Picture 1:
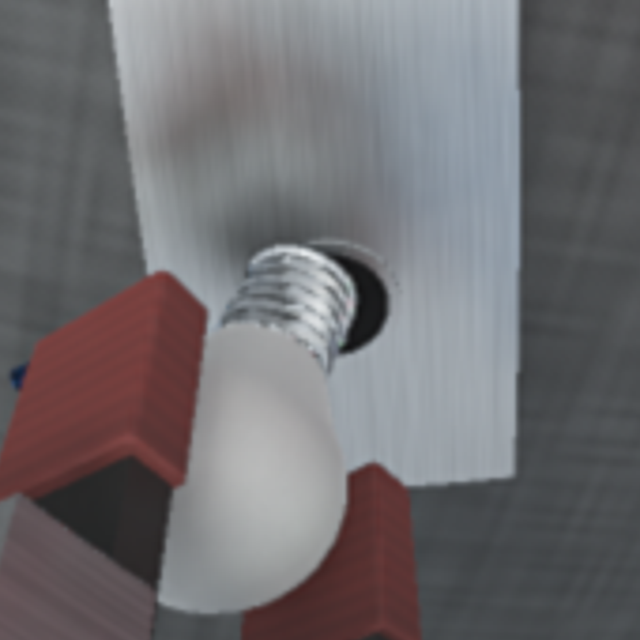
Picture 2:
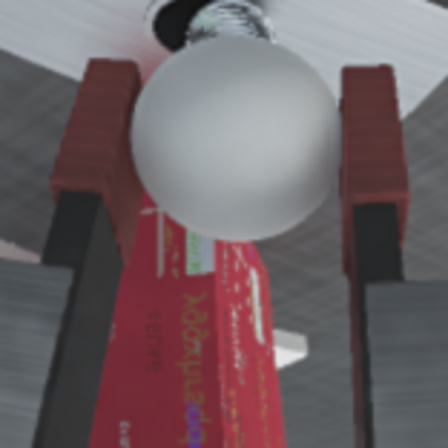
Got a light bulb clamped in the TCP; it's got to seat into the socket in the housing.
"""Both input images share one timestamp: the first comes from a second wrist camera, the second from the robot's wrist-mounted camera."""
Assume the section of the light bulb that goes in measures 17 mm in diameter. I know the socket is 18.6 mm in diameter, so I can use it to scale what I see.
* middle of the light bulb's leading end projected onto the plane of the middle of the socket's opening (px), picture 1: (301, 278)
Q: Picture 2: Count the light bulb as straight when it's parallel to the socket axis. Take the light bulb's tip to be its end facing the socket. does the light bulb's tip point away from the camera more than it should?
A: yes
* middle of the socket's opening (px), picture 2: (198, 27)
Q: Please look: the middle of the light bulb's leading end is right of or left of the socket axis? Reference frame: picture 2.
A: right
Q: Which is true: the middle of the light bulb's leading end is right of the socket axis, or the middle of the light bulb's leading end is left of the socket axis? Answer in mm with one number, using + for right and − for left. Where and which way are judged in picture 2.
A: 6.3
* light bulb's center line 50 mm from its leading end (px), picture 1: (168, 568)
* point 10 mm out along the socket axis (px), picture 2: (199, 64)
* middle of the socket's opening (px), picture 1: (327, 307)
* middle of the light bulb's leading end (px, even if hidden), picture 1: (301, 288)
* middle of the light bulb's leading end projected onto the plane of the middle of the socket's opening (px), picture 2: (230, 26)
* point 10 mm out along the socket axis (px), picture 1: (327, 344)
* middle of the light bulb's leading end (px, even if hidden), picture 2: (231, 36)
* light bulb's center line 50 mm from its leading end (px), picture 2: (241, 188)
